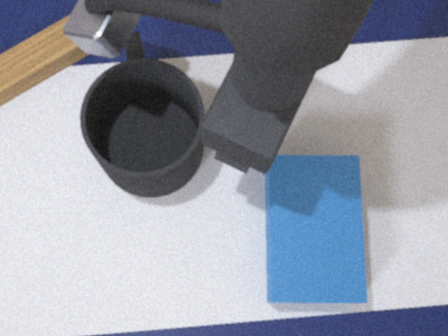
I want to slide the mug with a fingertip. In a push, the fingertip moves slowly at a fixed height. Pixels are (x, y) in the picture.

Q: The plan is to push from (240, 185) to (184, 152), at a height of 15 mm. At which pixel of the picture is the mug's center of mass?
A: (147, 128)

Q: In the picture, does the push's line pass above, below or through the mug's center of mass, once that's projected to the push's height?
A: Through it

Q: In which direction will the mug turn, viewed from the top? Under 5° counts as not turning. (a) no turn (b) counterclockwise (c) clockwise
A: a
